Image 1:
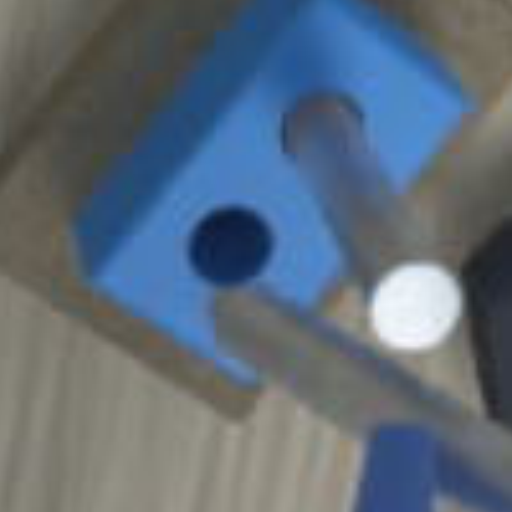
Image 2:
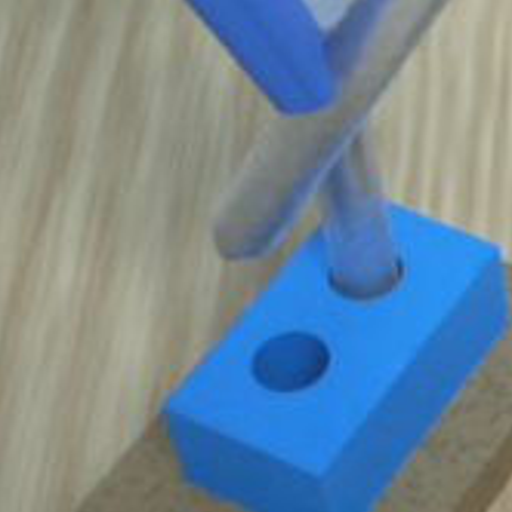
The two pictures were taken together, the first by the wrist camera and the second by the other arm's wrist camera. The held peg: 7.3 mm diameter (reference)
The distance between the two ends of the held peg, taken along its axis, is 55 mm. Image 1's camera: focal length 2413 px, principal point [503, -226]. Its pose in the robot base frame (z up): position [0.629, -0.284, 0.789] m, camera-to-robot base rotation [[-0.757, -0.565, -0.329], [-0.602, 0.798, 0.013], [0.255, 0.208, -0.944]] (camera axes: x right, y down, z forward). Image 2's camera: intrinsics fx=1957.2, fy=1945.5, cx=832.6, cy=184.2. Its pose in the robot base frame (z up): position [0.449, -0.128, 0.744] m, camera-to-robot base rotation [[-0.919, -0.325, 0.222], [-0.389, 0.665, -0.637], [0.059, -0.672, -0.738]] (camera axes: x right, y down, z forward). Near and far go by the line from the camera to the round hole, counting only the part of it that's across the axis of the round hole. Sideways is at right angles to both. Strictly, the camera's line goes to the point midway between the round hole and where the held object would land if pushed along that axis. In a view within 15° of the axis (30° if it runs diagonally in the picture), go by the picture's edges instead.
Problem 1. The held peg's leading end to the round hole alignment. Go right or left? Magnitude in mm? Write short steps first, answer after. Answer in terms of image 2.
Tip at [227, 251], round hole at [290, 361]
Gap along the axis ≈ 17.1 mm
Pushed straight in, it lands at [253, 351]
Its miss has a component of 33.3 px left
Scale that way ≈ 9.53 px/mm
Offset = 33.3 / 9.53 = 3.5 mm
=> 3.5 mm right
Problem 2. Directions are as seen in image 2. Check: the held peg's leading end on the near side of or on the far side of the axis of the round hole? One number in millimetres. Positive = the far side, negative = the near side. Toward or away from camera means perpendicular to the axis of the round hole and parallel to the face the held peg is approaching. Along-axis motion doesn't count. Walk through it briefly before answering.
Image 2: tip at [227, 251], round hole at [290, 361]
Image 1: tip at [216, 301], round hole at [230, 246]
Let g be the gap along the axis, d the offset away from image 2's camera, and s the offset to the right in image 2
s ≈ -3.5 mm
In image 2 it looks 12.7 mm out along the axis: 0.62 g + 0.78 d + 0.01 s = 12.7
In image 1 it looks 4.1 mm out along the axis: 0.42 g - 0.89 d + 0.18 s = 4.1
Solving: g = 17.1 mm, d = 2.7 mm
=> 2.7
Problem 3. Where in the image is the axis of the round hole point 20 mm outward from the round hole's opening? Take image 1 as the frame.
[263, 333]
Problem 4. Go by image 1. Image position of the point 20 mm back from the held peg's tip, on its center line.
[365, 394]
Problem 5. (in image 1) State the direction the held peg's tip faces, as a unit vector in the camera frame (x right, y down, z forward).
[-0.71, -0.25, 0.66]
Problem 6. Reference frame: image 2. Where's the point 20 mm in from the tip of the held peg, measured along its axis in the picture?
[306, 136]
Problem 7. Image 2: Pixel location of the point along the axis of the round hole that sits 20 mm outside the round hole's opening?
[262, 243]
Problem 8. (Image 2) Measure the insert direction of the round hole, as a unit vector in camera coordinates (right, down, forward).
[-0.06, 0.67, 0.74]
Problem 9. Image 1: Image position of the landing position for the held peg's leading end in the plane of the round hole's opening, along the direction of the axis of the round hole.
[191, 228]
